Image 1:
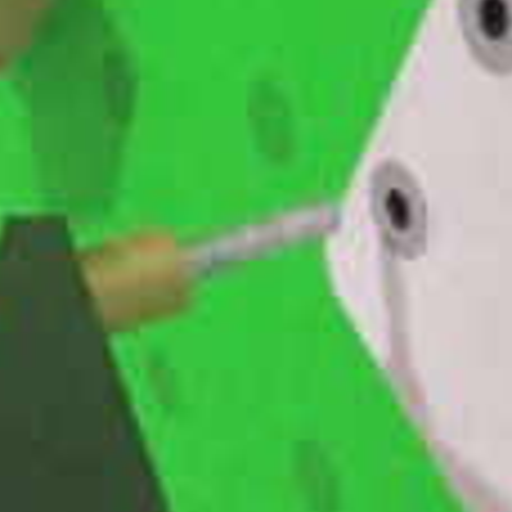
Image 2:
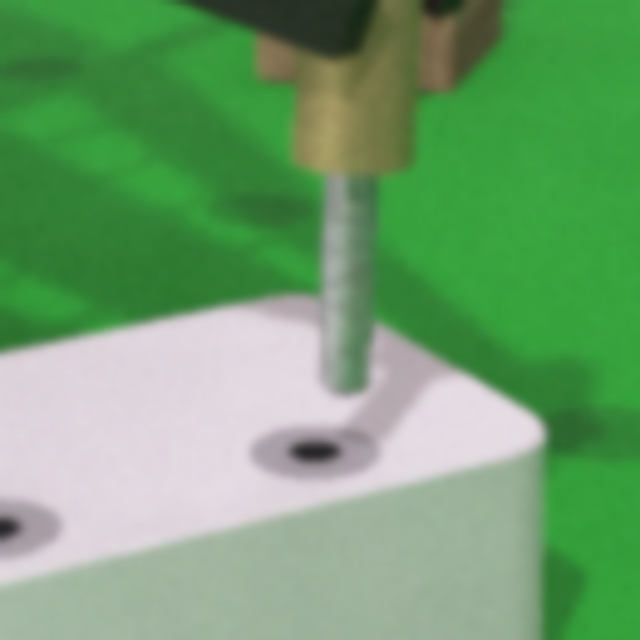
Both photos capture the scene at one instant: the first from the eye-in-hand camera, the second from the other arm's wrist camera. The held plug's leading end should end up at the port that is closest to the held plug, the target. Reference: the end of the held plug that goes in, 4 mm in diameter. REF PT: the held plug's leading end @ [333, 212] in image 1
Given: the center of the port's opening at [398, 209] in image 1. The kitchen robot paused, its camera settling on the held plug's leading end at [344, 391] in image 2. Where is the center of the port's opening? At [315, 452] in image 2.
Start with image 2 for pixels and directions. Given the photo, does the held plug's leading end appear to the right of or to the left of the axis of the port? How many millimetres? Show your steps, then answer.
Leading end at [344, 391], port at [315, 452]
Gap along the axis ≈ 5.7 mm
Pushed straight in, it lands at [344, 460]
Its miss has a component of 29.7 px right
Scale that way ≈ 13.1 px/mm
Offset = 29.7 / 13.1 = 2.3 mm
So: Right, 2.3 mm
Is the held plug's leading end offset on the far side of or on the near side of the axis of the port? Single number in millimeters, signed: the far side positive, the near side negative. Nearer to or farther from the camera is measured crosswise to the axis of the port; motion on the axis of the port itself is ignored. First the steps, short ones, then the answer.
Image 2: leading end at [344, 391], port at [315, 452]
Image 1: leading end at [333, 212], port at [398, 209]
Let g be the gap along the axis, d the offset away from image 2's camera, and s the offset to the right in image 2
s ≈ 2.3 mm
In image 2 it looks 4.6 mm out along the axis: 0.91 g + 0.41 d = 4.6
In image 1 it looks -1.5 mm across the axis (down is positive): 1.0 d = -1.5
Solving: g = 5.7 mm, d = -1.5 mm
So: -1.5
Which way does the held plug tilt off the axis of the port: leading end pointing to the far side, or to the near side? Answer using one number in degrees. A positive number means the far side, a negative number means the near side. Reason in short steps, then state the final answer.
If it were straight, the held plug would be seen about 67° from end-on
It's seen about 70° from end-on
Its tail end leans 70 - 67 = 3° to the far side, so its leading end points to the near side
So: -3
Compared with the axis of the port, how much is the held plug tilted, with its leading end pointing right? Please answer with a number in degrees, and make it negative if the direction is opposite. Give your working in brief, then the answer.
Leading end at [344, 391]
20 mm back along its center line: [354, 133]
If it were straight, that would be at [342, 138]
The difference has a component of 12.6 px right
At about 13.76 px/mm, that's 12.6 / 13.76 = 0.9 mm
Its tail end leans asin(0.9 / 20) = 3° that way, so its leading end points left
So: -3
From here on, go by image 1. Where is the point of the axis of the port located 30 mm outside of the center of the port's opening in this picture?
[122, 286]
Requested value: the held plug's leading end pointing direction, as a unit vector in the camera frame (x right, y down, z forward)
[0.91, -0.30, 0.29]
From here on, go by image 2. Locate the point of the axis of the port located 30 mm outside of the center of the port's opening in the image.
[310, 76]
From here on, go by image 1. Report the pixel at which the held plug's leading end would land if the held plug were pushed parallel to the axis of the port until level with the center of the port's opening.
[382, 198]
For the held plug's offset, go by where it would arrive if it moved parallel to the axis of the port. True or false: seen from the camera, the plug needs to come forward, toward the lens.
True
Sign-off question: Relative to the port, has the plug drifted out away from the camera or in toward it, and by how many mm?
Out away from the camera, 2.3 mm
